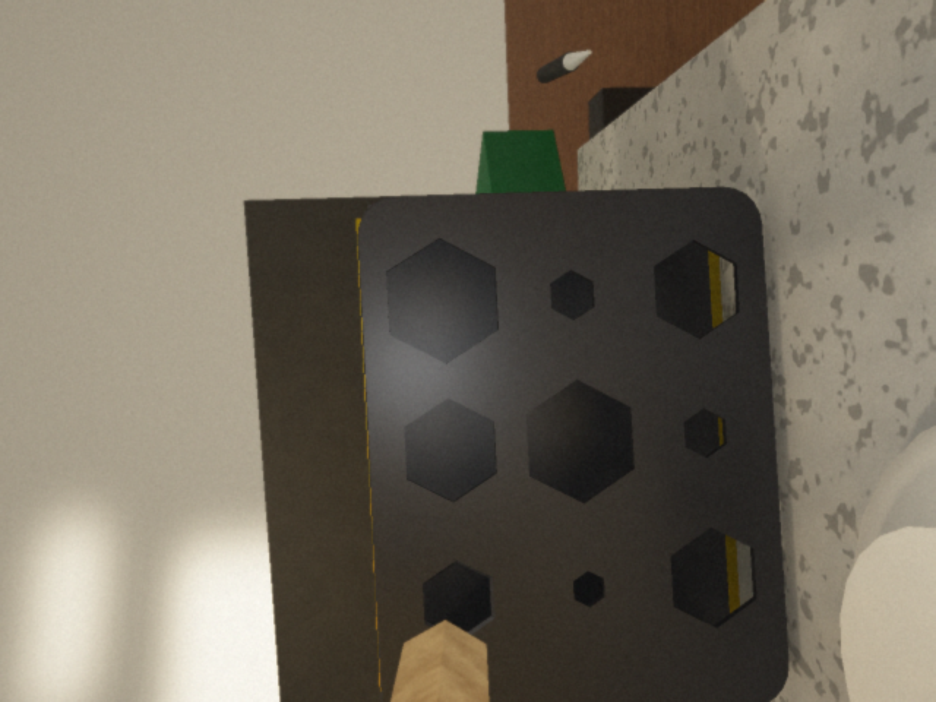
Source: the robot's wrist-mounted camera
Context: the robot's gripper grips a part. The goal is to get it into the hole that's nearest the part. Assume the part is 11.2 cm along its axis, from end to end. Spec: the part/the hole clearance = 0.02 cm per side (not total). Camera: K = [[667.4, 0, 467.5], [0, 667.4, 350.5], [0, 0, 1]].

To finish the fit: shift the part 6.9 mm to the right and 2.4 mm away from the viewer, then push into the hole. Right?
Not yet. Swing the part's back end 6° to the right, pivoting on its leading end. Twist it 4° anticlockwise, as seen from its back end. Then make that move, and push it straight in.
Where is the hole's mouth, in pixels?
[458, 600]
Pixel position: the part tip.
[445, 665]
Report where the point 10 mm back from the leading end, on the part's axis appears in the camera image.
[443, 686]
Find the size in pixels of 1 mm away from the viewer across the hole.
3.3
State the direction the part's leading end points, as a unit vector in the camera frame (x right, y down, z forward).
[0.01, -0.01, 1.00]
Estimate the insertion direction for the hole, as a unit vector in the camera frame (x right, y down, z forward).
[-0.10, 0.02, 0.99]
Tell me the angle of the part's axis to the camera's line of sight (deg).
26
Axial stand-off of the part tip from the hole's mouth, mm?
45.1 mm
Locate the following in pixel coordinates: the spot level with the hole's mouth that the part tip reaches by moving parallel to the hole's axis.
[435, 598]
